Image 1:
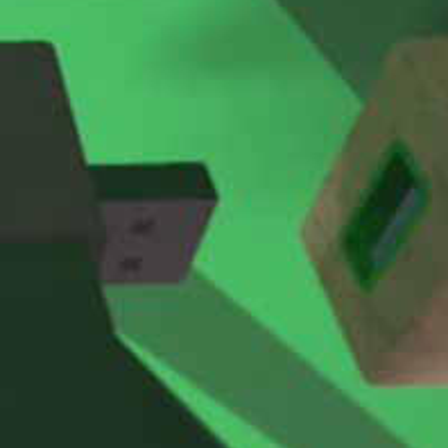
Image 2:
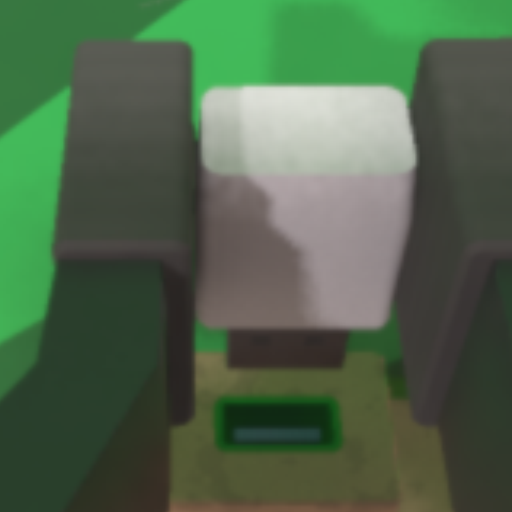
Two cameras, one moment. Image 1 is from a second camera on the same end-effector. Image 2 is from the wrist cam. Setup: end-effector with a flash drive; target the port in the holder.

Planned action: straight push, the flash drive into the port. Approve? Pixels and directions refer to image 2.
Yes. It's lined up and straight, so push it straight in.

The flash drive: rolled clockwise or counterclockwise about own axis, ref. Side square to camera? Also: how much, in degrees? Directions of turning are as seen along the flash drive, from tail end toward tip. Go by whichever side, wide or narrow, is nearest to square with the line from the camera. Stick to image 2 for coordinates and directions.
counterclockwise, 8°

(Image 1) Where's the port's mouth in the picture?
[380, 219]

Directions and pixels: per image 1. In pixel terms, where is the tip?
[195, 224]

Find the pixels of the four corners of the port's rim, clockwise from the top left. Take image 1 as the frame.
[397, 147], [424, 193], [364, 286], [343, 241]

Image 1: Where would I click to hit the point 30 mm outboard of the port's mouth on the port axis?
[35, 228]

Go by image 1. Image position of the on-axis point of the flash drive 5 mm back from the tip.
[138, 225]

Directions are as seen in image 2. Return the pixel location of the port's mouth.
[277, 423]

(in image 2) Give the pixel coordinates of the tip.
[283, 350]

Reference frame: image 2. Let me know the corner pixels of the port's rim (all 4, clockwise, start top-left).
[222, 402], [331, 402], [335, 444], [222, 444]

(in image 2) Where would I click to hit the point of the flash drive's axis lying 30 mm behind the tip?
[302, 162]

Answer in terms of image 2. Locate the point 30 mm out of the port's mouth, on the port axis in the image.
[291, 272]

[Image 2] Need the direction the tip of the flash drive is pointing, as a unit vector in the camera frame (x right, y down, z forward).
[0.02, 0.68, 0.73]

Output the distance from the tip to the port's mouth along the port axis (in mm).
15.9 mm

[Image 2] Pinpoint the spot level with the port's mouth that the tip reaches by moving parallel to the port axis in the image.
[276, 422]

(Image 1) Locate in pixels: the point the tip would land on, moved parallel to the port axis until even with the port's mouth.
[379, 219]
